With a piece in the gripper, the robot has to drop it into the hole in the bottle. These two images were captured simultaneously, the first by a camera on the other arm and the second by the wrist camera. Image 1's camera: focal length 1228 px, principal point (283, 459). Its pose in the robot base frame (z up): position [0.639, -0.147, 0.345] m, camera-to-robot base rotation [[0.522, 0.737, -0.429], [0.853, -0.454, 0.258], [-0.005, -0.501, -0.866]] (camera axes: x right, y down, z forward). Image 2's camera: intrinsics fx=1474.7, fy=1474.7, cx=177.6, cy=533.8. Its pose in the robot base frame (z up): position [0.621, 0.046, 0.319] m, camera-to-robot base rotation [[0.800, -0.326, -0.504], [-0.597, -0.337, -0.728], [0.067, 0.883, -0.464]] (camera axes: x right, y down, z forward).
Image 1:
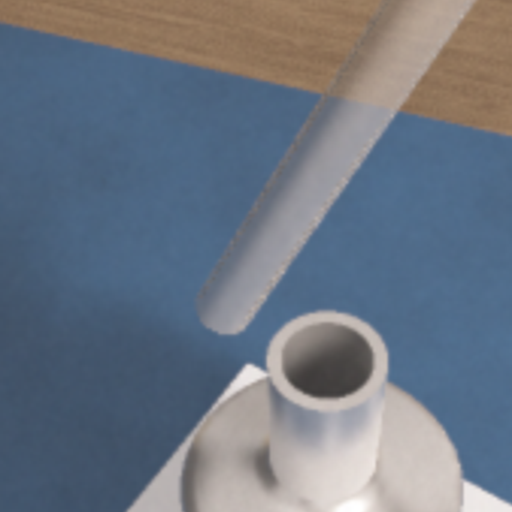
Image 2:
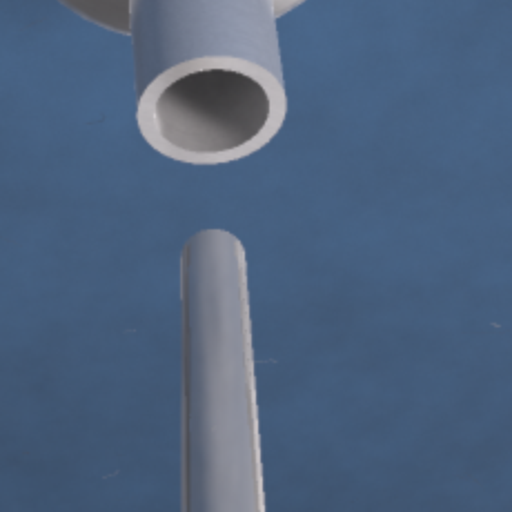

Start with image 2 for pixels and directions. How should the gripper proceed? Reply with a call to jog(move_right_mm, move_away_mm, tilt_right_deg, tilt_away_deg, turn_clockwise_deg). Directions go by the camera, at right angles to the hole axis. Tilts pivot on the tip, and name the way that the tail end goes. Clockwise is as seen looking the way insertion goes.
jog(1.9, -17.0, 1, 25, 0)
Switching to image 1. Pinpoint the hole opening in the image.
(327, 360)
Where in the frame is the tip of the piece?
(221, 311)
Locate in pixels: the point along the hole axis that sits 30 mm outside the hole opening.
(333, 241)
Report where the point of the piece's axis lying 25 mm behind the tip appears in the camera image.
(287, 211)
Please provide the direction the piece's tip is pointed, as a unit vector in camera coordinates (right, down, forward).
[-0.42, 0.48, 0.78]
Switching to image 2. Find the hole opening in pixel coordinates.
(211, 112)
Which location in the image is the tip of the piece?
(212, 258)
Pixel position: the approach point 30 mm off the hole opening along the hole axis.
(230, 293)
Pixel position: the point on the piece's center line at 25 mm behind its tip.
(216, 349)
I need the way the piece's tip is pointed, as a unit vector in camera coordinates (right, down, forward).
[0.00, -0.61, 0.79]
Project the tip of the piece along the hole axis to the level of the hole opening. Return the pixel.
(206, 197)
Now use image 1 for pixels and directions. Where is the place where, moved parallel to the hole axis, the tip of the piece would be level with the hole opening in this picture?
(224, 350)
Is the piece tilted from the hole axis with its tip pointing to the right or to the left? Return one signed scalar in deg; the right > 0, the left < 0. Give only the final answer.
-25
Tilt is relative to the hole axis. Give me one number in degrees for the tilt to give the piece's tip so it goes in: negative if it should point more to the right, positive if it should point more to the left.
-25°
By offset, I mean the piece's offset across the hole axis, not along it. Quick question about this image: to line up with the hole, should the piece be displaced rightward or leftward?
It should be displaced rightward.
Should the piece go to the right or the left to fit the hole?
It should go to the right.
